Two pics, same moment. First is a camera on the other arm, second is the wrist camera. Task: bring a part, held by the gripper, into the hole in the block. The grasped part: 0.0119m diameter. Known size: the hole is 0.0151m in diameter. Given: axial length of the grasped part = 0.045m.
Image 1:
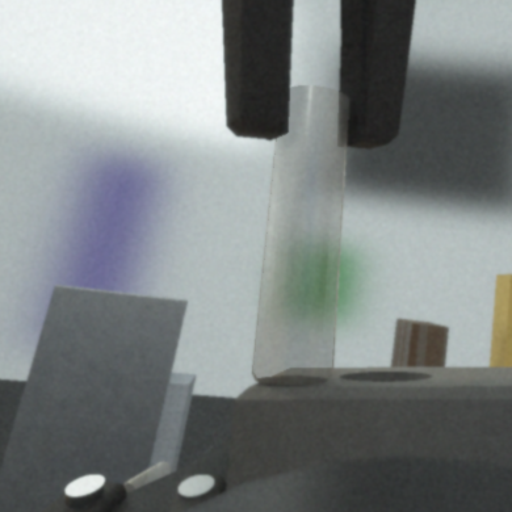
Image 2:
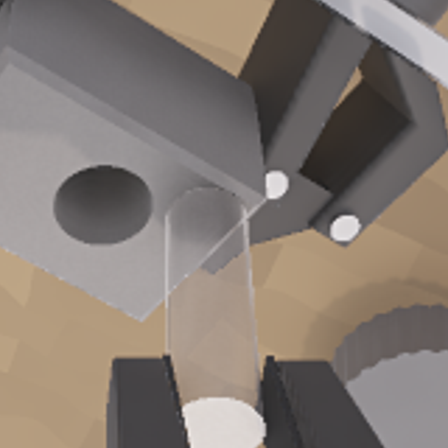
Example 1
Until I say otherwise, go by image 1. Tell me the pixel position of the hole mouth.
(386, 376)

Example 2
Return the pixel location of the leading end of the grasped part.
(292, 379)

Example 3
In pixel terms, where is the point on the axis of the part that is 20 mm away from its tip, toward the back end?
(303, 244)

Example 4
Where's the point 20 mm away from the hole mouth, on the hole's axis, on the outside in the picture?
(387, 251)

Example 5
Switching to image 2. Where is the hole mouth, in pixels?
(102, 206)

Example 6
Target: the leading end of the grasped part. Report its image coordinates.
(205, 216)

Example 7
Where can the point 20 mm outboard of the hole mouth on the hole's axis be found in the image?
(100, 292)

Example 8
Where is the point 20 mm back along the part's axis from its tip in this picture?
(209, 302)

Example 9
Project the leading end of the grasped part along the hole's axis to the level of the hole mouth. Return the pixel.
(205, 215)

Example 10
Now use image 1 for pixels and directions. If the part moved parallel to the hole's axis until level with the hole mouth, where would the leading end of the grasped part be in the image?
(292, 381)

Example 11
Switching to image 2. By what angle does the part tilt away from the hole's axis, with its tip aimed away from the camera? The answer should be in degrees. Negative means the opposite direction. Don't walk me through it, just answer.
1

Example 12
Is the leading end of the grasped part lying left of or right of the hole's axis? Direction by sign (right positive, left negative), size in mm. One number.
15.2

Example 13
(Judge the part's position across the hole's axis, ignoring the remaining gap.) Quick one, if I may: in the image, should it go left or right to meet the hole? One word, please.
left

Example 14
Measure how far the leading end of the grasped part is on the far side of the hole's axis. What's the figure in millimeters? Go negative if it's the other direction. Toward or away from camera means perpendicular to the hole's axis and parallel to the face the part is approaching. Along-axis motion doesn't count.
2.9

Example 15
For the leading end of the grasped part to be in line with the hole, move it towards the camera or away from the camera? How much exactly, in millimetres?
2.9 mm towards
